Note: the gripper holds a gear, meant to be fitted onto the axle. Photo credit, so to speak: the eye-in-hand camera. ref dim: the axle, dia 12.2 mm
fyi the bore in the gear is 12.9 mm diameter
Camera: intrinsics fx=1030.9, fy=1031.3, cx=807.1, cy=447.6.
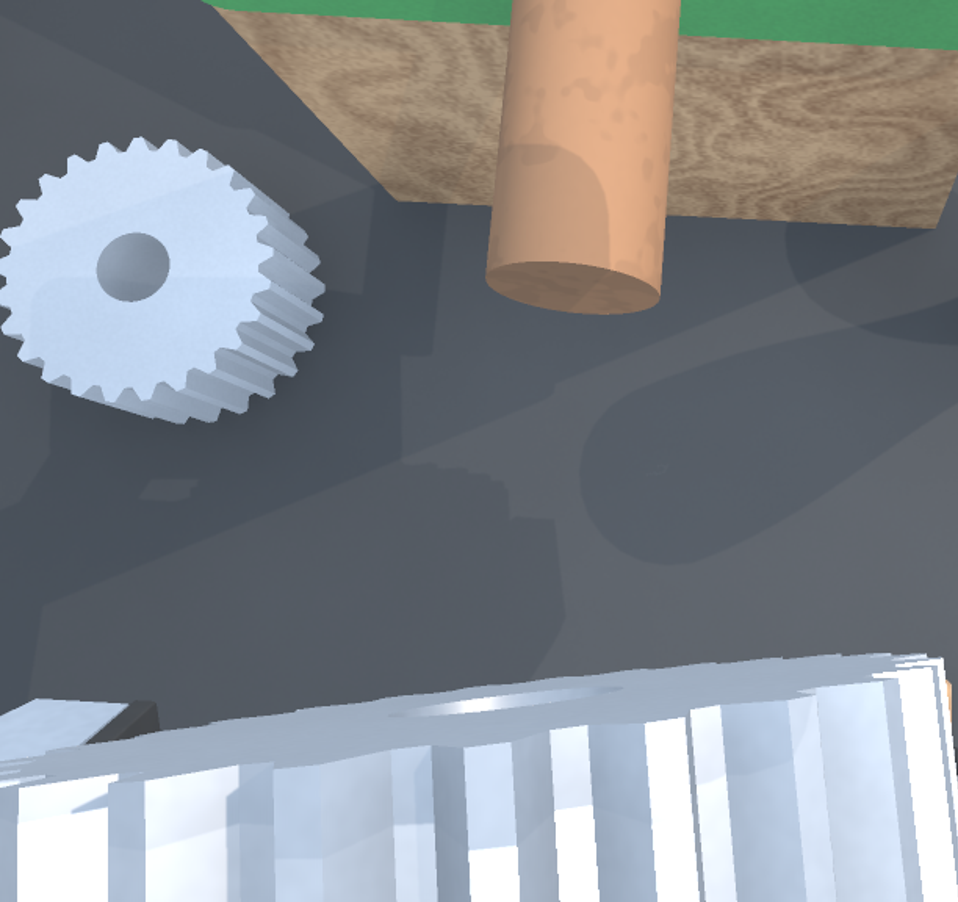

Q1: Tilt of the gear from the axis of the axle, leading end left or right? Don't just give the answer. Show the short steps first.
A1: Leading end at (509, 700)
10 mm back along its center line: (519, 885)
If it were straight, that would be at (492, 886)
The difference has a component of 26.6 px right
At about 18.78 px/mm, that's 26.6 / 18.78 = 1.4 mm
Its rear end leans asin(1.4 / 10) = 8° that way, so its leading end points left
Final answer: left
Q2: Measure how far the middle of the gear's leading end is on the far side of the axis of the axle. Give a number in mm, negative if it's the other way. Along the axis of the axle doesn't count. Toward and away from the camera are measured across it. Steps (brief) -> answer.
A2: Leading end at (509, 700), axle at (574, 290)
Gap along the axis ≈ 27.7 mm
Pushed straight on, it lands at (550, 234)
Its miss has a component of 52.1 px to the near side
Scale that way ≈ 4.69 px/mm
Offset = 52.1 / 4.69 = 11.1 mm
Final answer: -11.1
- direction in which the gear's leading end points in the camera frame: [-0.10, -0.98, 0.15]
